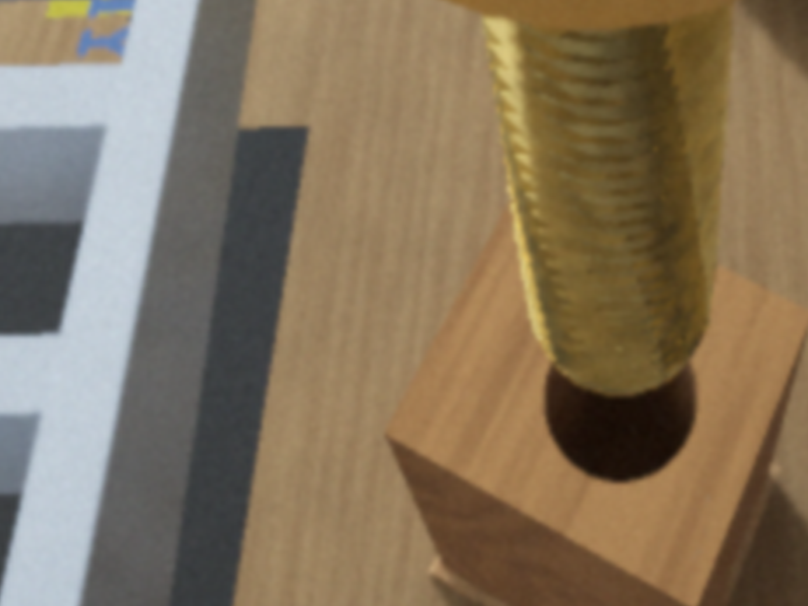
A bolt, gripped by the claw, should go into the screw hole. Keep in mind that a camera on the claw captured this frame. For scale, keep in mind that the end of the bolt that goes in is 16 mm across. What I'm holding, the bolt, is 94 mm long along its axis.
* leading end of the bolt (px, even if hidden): (620, 300)
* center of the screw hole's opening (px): (620, 396)
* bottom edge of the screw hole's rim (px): (619, 483)
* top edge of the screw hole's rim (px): (621, 314)
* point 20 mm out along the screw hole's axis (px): (620, 338)
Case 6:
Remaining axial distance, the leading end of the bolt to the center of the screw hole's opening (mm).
Hard to tell when looking along the axis: probably 32 to 52 mm. A look from the side would settle it.
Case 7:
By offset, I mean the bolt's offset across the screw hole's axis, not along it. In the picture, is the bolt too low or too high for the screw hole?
It's too low in the picture.
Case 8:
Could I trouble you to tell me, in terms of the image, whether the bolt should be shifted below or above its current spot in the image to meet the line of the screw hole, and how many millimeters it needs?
Above, 2.8 mm
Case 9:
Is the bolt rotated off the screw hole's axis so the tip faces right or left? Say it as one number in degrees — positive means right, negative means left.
1
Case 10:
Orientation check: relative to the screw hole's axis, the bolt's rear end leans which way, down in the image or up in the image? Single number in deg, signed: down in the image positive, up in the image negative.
-1
